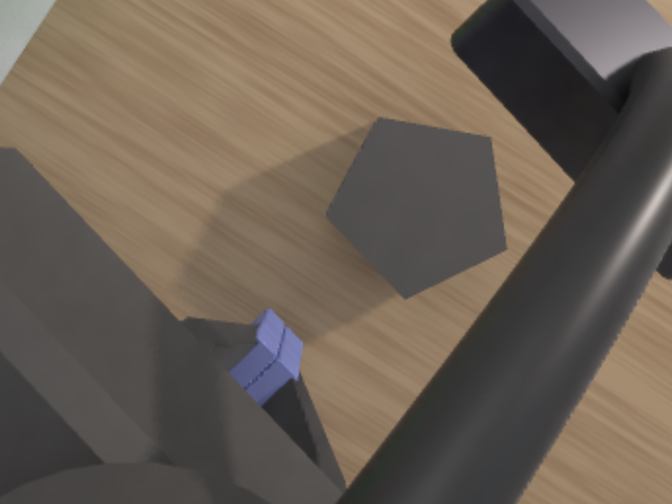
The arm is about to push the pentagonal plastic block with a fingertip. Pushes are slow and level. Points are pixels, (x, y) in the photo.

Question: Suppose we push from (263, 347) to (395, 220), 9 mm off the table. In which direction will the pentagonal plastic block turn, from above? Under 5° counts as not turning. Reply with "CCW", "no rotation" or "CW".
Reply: no rotation
